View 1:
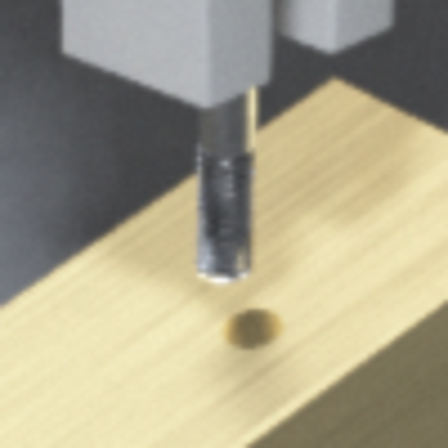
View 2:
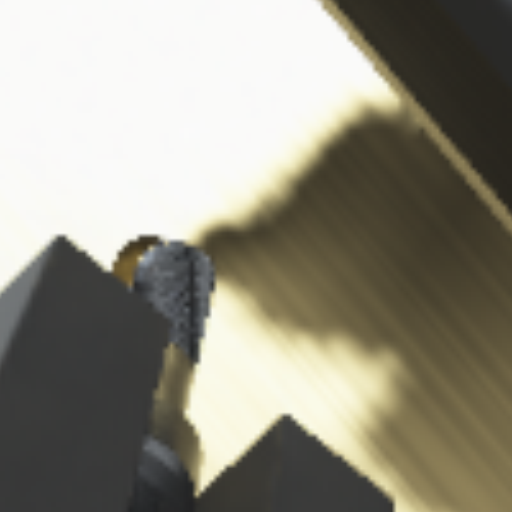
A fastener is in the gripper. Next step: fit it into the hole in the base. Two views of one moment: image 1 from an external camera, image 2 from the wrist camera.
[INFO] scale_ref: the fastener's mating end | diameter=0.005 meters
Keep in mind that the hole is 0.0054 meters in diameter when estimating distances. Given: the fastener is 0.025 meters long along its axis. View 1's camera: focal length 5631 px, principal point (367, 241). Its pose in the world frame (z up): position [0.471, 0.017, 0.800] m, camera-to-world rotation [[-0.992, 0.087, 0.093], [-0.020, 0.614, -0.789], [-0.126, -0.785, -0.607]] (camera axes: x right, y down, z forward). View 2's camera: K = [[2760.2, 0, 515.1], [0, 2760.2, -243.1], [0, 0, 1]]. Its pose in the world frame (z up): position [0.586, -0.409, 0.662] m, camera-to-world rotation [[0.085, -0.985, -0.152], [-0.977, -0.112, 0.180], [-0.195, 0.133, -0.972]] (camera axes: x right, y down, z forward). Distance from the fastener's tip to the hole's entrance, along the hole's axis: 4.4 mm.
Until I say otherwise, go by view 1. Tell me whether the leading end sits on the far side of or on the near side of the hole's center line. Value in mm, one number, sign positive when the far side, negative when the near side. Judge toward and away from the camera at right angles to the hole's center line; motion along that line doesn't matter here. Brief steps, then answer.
View 1: leading end at (223, 270), hole at (252, 328)
View 2: leading end at (176, 274), hole at (152, 276)
Let g be the gap along the axis, d the offset away from view 1's camera, and s the offset to the right in view 1
s ≈ -1.5 mm
In view 1 it looks 5.4 mm out along the axis: 0.79 g + 0.62 d = 5.4
In view 2 it looks -1.1 mm out along the axis: 0.44 g - 0.67 d + 0.6 s = -1.1
Solving: g = 4.4 mm, d = 3.2 mm
Answer: +3.2

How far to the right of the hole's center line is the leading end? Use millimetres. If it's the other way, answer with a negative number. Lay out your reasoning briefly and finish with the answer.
Leading end at (223, 270), hole at (252, 328)
Gap along the axis ≈ 4.4 mm
Pushed straight in, it lands at (231, 310)
Its miss has a component of 17.9 px left
Scale that way ≈ 11.64 px/mm
Offset = 17.9 / 11.64 = 1.5 mm
Answer: -1.5

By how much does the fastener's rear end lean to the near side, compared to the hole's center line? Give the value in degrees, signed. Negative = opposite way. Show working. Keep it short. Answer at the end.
If it were straight, the fastener would be seen about 53° from end-on
It's seen about 64° from end-on
Its rear end leans 64 - 53 = 11° to the far side, so its leading end points to the near side
Answer: -11

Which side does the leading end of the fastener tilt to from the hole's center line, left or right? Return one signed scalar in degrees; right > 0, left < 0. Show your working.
Leading end at (223, 270)
10 mm back along its center line: (226, 164)
If it were straight, that would be at (207, 178)
The difference has a component of 21.0 px right
At about 11.8 px/mm, that's 21.0 / 11.8 = 1.8 mm
Its rear end leans asin(1.8 / 10) = 10° that way, so its leading end points left
Answer: -10

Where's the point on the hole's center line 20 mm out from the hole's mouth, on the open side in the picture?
(219, 143)

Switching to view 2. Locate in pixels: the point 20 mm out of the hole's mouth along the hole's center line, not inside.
(37, 390)

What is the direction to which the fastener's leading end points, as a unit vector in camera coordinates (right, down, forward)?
[0.00, -0.30, 0.95]

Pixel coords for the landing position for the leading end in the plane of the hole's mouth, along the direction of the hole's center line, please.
(198, 252)
